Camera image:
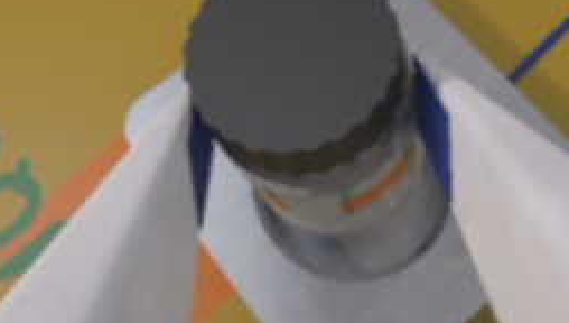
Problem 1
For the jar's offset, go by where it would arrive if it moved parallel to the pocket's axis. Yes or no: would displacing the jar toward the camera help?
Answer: Yes
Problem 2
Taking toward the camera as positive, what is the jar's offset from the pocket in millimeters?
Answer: -2.0 mm
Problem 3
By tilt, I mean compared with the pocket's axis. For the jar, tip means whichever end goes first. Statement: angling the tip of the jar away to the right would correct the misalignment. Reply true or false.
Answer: false
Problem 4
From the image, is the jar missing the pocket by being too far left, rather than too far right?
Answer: Yes
